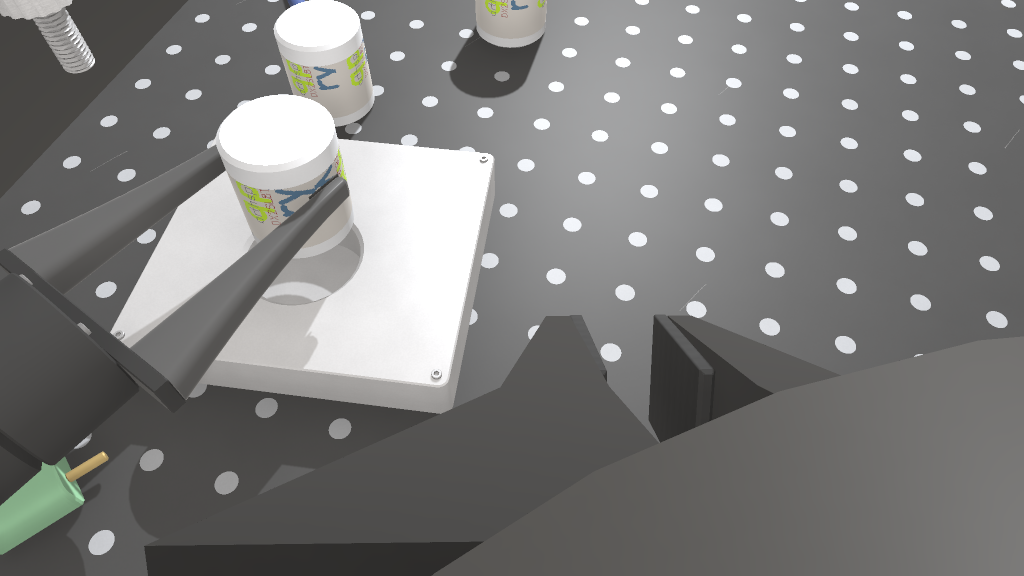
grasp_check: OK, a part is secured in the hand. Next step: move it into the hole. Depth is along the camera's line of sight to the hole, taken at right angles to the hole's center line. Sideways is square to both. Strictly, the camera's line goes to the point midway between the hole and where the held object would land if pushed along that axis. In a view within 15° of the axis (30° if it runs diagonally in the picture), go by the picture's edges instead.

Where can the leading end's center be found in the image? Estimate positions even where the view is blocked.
(304, 222)

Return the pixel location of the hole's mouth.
(302, 254)

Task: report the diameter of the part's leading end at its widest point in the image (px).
95

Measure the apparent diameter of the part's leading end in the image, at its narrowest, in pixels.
66

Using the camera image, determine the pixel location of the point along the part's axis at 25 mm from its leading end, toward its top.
(292, 184)

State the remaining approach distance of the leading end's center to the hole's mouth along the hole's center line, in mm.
11 mm

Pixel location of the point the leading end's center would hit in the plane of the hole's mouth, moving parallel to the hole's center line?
(309, 236)

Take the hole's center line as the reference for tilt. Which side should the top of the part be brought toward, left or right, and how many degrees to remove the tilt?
Left, 2°

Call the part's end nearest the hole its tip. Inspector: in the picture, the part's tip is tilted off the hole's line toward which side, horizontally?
Left

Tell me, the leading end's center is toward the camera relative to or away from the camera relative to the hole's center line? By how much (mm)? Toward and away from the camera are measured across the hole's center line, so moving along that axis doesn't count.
9 mm away

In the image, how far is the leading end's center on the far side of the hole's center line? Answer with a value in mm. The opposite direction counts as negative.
9

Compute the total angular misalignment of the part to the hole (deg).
2
